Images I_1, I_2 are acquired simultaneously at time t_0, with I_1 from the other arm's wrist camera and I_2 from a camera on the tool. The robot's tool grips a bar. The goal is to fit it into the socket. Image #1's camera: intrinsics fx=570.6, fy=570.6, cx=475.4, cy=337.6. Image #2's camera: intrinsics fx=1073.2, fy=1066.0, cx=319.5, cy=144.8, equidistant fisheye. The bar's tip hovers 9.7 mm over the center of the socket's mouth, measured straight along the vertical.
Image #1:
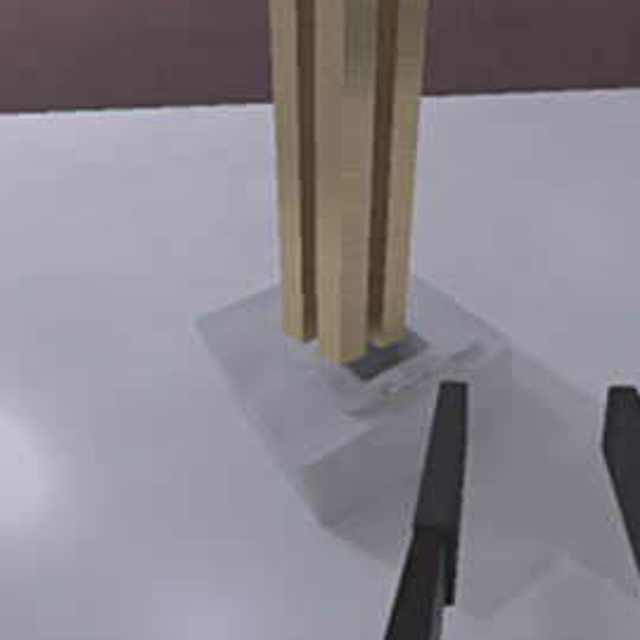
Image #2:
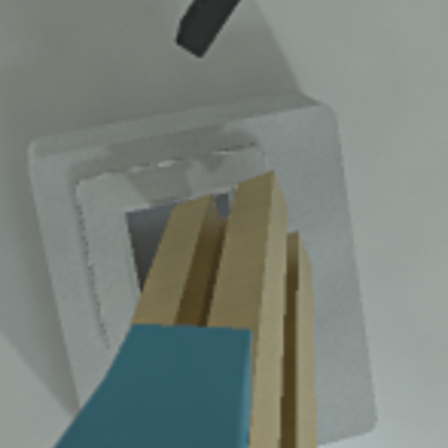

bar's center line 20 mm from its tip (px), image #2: (237, 273)
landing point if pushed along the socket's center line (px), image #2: (233, 223)

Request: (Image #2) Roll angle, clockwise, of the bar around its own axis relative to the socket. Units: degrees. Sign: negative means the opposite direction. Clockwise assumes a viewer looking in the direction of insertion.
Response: -13.1

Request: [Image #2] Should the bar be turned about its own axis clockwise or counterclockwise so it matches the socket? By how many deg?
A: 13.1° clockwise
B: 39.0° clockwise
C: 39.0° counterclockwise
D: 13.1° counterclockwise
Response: A
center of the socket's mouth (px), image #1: (377, 340)

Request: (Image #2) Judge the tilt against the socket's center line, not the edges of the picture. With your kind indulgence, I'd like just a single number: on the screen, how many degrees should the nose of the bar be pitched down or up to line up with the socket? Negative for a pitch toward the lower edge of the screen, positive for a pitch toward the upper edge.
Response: -3.7°

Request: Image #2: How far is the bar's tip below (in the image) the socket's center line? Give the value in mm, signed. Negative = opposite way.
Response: -5.8

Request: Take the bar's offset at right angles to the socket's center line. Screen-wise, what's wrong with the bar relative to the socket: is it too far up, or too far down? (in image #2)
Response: It's too far up on the screen.
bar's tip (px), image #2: (243, 235)
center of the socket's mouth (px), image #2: (186, 254)
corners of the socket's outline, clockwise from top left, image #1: (324, 340), (390, 308), (432, 341), (363, 378)
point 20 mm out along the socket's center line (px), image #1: (363, 275)
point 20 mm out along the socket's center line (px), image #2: (204, 285)
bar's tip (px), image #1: (344, 335)
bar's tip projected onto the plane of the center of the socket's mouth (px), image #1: (352, 366)
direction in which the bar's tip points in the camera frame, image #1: [-0.12, 0.88, 0.46]
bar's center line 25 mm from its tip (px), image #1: (345, 234)

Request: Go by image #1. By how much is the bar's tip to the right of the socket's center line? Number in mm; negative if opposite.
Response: -7.7

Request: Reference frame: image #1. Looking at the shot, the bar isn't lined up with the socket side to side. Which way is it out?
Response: Left
